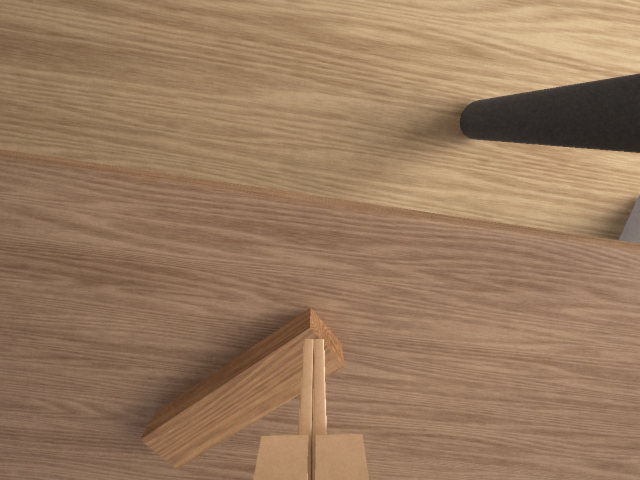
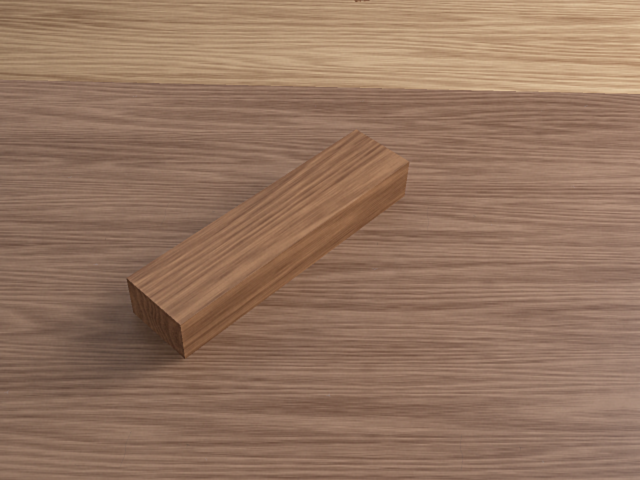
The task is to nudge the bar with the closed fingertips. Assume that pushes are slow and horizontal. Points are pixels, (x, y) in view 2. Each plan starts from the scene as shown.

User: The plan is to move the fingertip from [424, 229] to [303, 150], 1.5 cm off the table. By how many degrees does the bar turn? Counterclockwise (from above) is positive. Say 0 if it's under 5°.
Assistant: 36

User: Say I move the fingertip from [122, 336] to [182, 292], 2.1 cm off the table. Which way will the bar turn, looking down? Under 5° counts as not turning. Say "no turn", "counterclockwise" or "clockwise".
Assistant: no turn

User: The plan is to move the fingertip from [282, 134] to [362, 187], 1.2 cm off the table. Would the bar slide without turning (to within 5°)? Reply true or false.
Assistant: false

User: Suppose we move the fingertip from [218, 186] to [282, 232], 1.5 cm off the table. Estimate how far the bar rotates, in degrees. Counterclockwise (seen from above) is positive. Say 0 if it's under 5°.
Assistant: 0

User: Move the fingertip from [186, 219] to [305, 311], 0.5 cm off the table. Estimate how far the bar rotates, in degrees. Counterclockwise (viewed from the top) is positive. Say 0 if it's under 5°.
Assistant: 44

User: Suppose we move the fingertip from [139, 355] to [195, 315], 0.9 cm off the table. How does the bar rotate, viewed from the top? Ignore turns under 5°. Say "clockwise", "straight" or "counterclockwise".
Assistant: straight

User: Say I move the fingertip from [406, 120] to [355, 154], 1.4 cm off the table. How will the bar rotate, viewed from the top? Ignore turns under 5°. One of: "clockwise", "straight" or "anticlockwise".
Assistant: straight

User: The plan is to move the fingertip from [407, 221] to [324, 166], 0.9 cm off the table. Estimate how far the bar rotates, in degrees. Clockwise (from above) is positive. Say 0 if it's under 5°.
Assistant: -28

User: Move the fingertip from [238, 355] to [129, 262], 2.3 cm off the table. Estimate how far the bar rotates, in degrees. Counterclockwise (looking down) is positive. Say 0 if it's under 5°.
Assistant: -30

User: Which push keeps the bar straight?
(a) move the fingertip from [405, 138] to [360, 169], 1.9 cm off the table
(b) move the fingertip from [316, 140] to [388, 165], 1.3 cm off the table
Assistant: (a)

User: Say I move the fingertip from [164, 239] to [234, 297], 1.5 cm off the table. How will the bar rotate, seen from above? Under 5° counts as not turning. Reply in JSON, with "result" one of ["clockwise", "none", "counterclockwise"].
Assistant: {"result": "counterclockwise"}

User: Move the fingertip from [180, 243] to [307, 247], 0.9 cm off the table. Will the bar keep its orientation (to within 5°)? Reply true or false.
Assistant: false

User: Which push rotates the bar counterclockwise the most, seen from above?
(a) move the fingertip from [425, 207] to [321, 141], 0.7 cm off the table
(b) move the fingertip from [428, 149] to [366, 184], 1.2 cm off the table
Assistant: (a)
